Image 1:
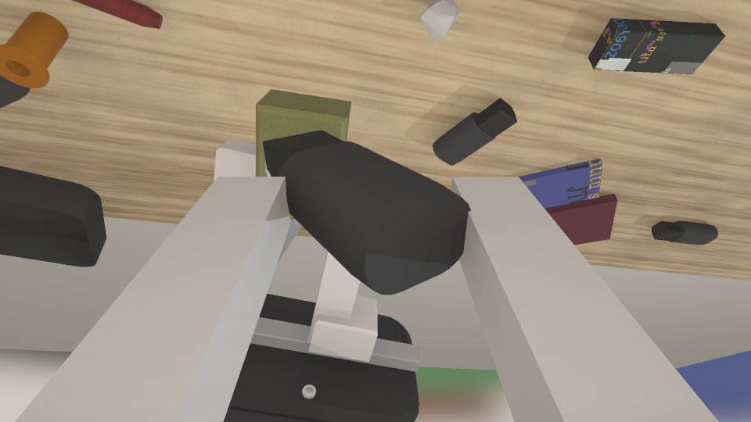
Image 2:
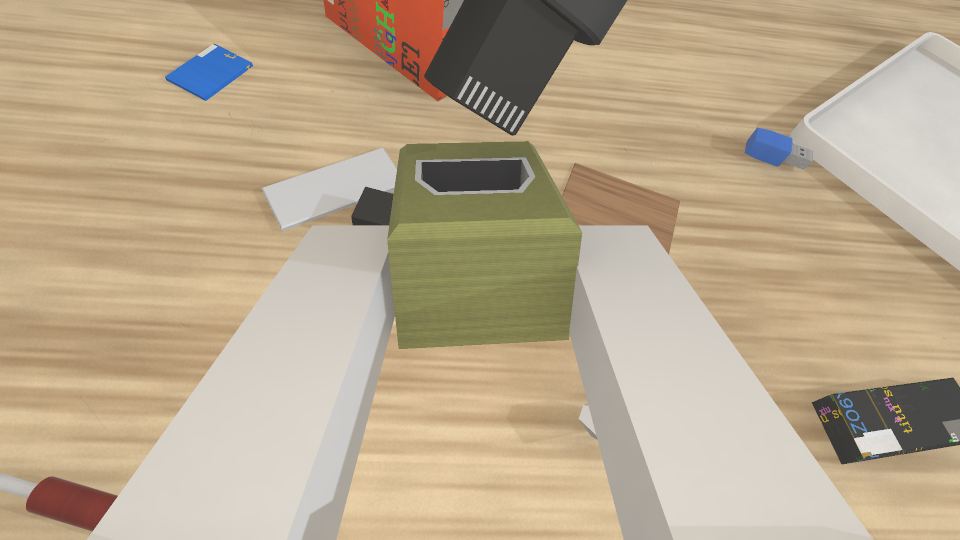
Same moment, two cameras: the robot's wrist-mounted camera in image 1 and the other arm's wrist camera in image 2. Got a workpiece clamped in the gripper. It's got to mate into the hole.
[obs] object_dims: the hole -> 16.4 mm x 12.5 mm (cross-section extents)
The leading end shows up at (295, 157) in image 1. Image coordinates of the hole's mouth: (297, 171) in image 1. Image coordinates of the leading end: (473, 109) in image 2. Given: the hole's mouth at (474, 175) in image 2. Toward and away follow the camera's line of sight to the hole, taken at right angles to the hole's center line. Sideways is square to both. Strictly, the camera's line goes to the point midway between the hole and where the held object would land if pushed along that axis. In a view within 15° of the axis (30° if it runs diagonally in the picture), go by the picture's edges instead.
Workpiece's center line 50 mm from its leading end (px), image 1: (412, 238)
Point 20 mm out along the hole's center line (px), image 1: (283, 204)
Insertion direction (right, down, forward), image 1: [0.00, -0.49, 0.87]
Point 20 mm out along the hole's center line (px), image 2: (474, 32)
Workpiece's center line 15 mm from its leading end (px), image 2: (525, 20)
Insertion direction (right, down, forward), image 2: [0.00, 0.85, 0.53]
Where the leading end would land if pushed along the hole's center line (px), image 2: (473, 158)
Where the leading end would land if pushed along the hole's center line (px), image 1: (300, 147)
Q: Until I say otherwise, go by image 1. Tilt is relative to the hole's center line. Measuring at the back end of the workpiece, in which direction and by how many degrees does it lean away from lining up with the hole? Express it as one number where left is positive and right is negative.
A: -27.5°
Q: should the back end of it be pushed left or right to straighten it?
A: left
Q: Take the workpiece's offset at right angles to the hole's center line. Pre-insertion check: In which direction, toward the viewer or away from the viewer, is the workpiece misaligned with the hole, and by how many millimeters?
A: Toward the viewer, 7 mm
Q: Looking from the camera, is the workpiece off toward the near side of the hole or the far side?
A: Near side
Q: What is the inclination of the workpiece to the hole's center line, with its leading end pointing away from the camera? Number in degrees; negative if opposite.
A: 19.0
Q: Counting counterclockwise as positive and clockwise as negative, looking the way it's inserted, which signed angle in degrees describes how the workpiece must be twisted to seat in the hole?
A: -9.8°
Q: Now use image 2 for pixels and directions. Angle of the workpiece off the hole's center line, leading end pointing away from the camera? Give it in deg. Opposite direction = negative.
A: -11.5
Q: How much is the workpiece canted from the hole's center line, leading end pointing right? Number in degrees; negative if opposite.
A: -31.1
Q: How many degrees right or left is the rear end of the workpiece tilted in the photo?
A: 31.1° right.
